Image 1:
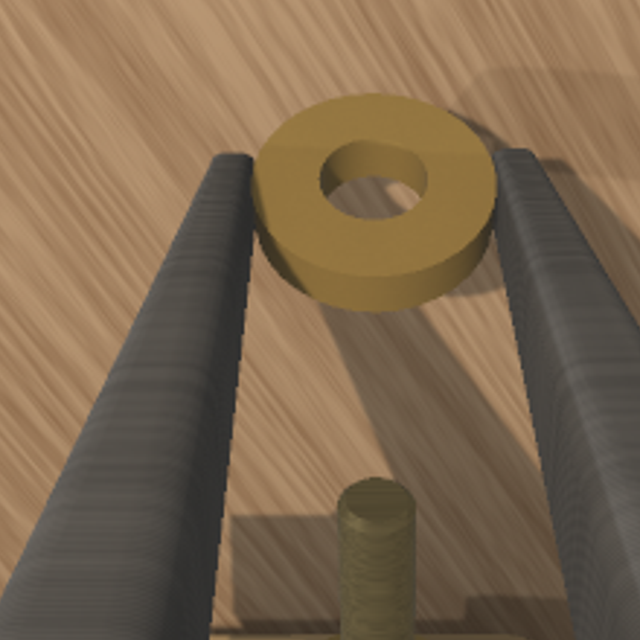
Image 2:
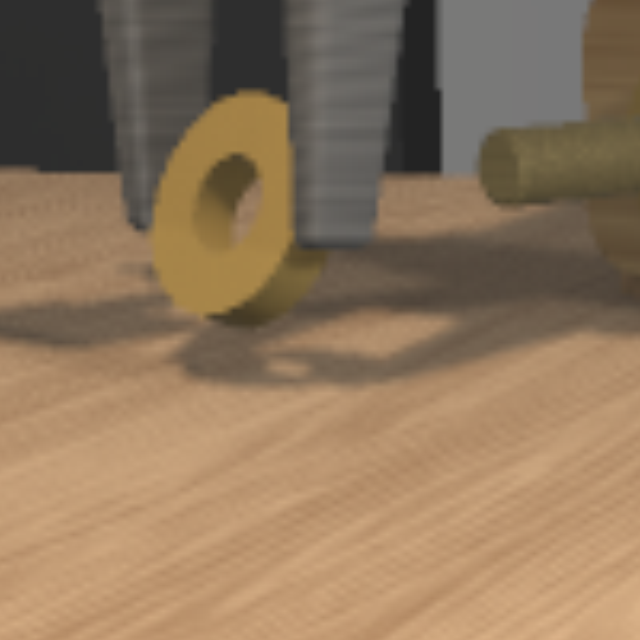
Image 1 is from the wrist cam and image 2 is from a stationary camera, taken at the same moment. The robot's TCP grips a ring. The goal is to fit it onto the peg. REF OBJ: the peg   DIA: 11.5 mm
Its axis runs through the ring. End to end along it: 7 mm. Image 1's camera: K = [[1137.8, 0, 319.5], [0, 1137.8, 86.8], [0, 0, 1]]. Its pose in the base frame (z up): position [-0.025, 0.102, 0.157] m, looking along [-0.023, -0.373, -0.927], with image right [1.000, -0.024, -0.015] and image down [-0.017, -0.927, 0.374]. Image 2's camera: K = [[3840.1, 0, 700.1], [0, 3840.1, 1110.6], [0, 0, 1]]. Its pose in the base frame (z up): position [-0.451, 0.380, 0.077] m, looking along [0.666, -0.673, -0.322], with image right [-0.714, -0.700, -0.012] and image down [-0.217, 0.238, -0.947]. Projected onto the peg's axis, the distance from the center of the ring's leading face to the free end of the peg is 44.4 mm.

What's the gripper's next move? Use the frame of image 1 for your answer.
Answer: Tilt the ring's tail end 21.5° away from the camera, pivoting on its leading end. Shift the ring 3.8 mm towards the camera. Then slide it straight on.
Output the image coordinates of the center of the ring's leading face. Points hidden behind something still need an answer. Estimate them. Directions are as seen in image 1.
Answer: (373, 215)
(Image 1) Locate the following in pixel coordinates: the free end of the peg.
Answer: (376, 499)
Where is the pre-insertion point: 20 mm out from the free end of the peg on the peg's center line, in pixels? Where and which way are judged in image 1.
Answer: (376, 384)
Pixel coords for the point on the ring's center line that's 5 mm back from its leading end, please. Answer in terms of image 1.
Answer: (373, 190)
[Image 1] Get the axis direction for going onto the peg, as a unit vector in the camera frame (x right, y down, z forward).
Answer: [0.02, 0.93, 0.37]
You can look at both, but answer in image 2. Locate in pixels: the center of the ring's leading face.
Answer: (266, 219)
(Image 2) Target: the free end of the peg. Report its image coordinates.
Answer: (498, 169)
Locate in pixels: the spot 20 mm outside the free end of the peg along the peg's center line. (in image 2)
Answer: (396, 179)
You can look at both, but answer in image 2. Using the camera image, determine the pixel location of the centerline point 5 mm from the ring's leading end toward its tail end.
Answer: (240, 209)
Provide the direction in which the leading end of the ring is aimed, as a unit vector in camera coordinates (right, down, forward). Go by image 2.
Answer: [0.65, 0.12, 0.75]
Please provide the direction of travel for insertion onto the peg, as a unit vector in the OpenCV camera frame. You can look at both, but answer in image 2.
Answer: [0.70, -0.24, 0.67]
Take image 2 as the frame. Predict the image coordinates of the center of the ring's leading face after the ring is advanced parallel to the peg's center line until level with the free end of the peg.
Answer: (499, 195)
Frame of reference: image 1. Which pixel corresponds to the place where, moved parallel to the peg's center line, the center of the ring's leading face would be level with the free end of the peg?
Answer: (375, 480)
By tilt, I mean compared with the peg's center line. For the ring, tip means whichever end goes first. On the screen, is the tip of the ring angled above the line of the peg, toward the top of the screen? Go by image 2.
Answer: No
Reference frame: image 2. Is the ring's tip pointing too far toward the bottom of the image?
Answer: Yes
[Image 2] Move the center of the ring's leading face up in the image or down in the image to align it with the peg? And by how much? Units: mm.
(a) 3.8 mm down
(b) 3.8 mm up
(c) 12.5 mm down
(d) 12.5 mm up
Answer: b
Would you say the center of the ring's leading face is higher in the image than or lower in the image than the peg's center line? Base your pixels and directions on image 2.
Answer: lower
